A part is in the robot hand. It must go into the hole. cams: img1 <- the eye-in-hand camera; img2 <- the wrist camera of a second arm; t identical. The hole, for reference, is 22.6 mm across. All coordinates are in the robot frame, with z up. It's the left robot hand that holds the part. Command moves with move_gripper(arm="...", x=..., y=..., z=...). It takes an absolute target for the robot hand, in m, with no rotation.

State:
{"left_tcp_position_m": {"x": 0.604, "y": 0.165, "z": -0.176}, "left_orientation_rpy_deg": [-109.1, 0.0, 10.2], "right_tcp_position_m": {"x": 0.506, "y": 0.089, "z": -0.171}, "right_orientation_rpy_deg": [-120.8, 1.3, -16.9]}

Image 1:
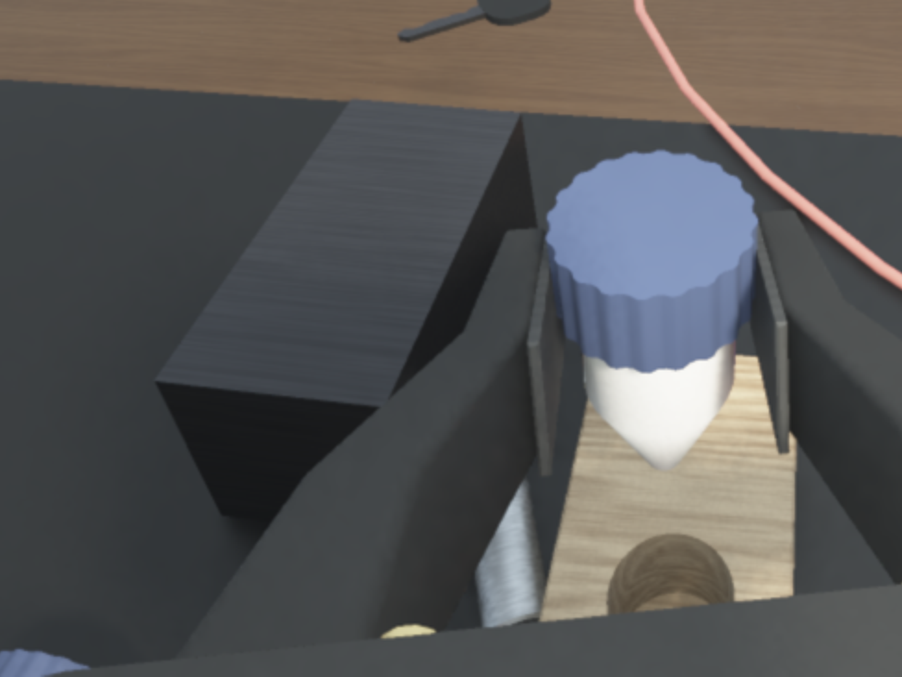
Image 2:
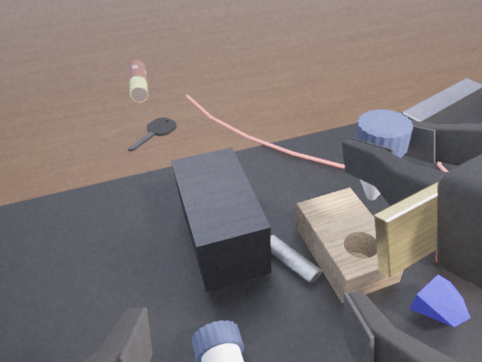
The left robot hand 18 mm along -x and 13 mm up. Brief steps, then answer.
Now at {"x": 0.604, "y": 0.165, "z": -0.176}
Move by {"x": -0.018, "y": 0.000, "z": 0.013}
x: 0.604 - 0.018 = 0.586
y: 0.165 + 0.000 = 0.165
z: -0.176 + 0.013 = -0.163
Answer: move_gripper(arm="left", x=0.586, y=0.165, z=-0.163)
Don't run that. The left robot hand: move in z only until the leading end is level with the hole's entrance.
move_gripper(arm="left", x=0.604, y=0.165, z=-0.218)
